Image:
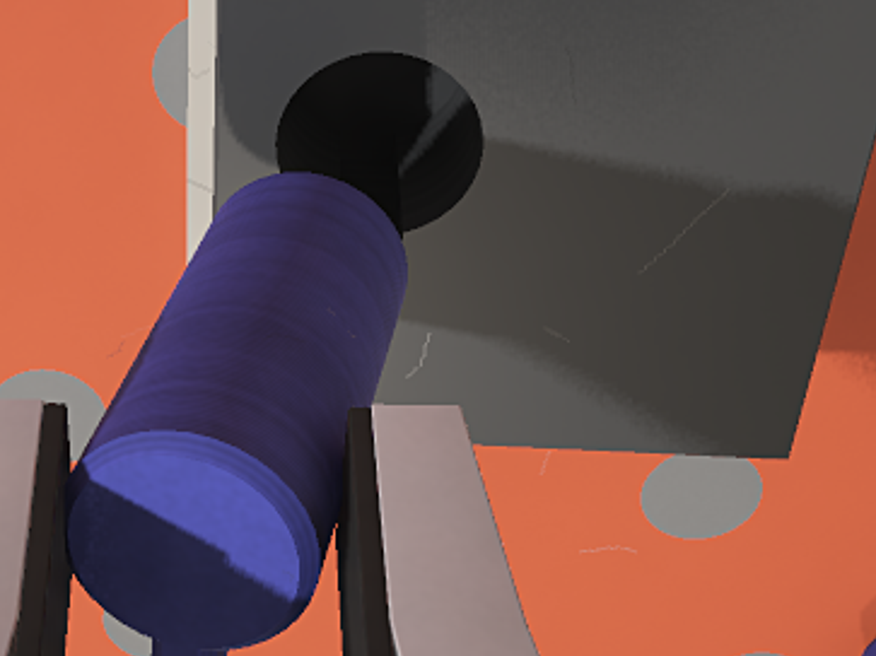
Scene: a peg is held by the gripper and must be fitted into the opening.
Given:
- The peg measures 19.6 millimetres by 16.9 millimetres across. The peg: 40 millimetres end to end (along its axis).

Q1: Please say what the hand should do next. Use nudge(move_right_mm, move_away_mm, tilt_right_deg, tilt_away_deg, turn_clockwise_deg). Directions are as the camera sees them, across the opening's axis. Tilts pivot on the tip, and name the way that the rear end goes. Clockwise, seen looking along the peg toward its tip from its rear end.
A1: nudge(6.2, -3.8, 11, 5, 0)
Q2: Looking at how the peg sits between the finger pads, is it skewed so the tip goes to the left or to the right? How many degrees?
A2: Right, 14°
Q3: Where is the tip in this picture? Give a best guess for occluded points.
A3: [307, 260]
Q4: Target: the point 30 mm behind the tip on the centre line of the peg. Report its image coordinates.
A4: [220, 465]
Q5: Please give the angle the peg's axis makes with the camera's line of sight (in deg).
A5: 30°
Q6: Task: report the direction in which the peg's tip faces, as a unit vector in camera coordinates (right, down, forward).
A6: [0.24, -0.48, 0.84]
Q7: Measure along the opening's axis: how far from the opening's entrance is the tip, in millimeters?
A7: 12 mm
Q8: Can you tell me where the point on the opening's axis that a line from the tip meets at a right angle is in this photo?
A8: [383, 218]
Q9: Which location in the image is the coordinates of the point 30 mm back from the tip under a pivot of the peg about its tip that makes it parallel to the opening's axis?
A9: [303, 497]
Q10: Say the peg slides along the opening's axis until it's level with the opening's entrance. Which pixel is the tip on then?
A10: [308, 187]
